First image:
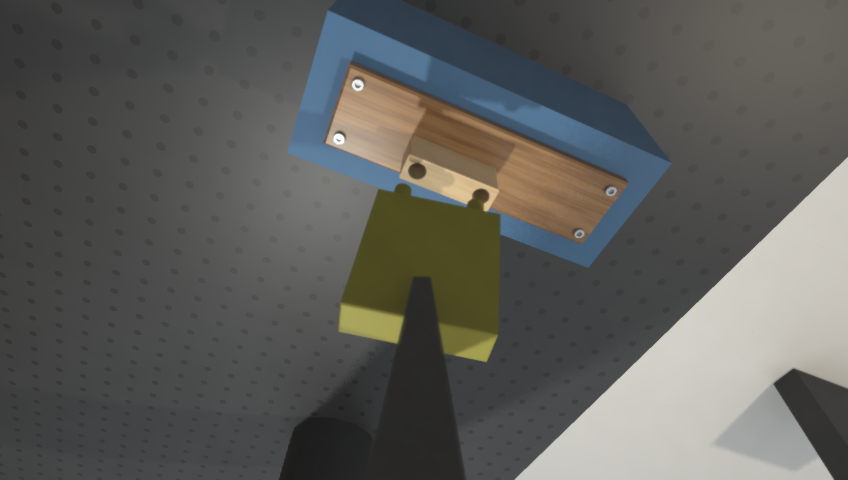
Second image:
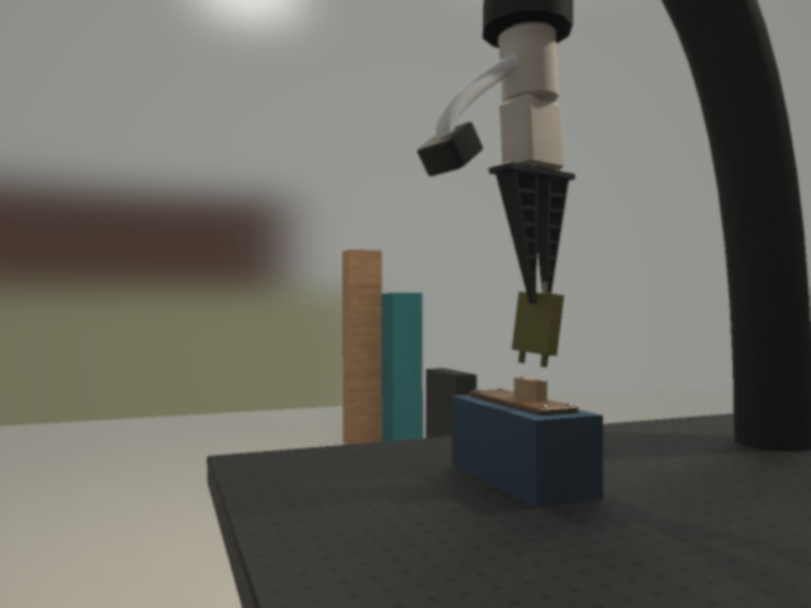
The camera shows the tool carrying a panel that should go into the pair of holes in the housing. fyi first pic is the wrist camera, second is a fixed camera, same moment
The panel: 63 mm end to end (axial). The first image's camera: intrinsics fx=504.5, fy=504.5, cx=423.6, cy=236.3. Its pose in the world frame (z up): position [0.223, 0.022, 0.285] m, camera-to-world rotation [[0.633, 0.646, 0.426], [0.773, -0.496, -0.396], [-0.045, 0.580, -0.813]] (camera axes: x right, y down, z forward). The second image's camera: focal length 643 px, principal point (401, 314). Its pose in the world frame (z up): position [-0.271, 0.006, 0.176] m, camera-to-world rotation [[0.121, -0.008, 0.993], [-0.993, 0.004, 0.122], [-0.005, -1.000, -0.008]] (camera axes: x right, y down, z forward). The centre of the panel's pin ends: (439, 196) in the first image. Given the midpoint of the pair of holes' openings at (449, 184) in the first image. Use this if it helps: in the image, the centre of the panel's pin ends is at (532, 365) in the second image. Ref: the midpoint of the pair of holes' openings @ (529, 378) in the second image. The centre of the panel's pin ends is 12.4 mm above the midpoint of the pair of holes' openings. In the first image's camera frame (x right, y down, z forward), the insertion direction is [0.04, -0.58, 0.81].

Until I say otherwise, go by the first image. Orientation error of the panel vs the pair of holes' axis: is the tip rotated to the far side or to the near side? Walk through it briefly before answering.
Tip at (439, 196)
30 mm back along its center line: (429, 252)
If it were straight, that would be at (437, 246)
The difference has a component of 7.1 px to the far side
At about 2.53 px/mm, that's 7.1 / 2.53 = 2.8 mm
Its back end leans asin(2.8 / 30) = 5° that way, so its tip points to the near side
=> Near side
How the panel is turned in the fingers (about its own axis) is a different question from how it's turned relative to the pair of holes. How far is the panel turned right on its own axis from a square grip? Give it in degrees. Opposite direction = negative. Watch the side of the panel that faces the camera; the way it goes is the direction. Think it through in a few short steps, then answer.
Across its tip, its midline runs from (395, 187) to (483, 206)
Square in the fingers, that would run from (395, 193) to (484, 200)
So it's rolled about 9° right
=> 9
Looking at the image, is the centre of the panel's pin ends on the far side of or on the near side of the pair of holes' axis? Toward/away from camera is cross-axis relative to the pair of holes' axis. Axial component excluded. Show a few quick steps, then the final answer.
The first image: tip at (439, 196), pair of holes at (449, 184)
The second image: tip at (532, 365), pair of holes at (529, 378)
Let g be the gap along the axis, d the offset away from the first image's camera, and s the offset to the right in the first image
s ≈ -3.5 mm
In the first image it looks 4.6 mm out along the axis: 0.49 g + 0.87 d + 0.02 s = 4.6
In the second image it looks 12.0 mm out along the axis: 0.99 g + 0.09 d + 0.06 s = 12.0
Solving: g = 12.5 mm, d = -1.7 mm
=> Near side
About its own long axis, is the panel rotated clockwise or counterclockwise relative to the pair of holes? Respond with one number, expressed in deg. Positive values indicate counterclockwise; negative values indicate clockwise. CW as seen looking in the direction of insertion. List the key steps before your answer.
Across its tip, its midline runs from (395, 187) to (483, 206)
Matched to the pair of holes, that would run from (397, 179) to (480, 213)
So it's rolled about 13° counterclockwise
=> 13
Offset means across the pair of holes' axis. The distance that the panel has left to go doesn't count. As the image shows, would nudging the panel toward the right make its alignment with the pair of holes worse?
No
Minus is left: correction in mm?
3.5 mm
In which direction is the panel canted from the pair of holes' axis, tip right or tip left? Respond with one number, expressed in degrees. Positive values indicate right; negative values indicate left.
5
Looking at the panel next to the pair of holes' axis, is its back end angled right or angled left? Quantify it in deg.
Left, 5°
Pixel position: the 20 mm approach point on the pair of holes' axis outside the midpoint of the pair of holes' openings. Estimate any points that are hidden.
(449, 212)
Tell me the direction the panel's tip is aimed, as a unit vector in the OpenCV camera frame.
[0.13, -0.65, 0.75]
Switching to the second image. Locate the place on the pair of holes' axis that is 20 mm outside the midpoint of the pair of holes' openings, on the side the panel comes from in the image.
(529, 356)
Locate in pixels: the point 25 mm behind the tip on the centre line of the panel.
(535, 336)
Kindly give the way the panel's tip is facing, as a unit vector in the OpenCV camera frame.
[-0.12, 0.99, 0.00]
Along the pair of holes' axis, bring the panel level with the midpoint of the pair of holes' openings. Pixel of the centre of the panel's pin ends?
(532, 379)
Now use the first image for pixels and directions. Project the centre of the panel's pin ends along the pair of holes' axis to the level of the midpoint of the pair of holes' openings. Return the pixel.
(440, 180)
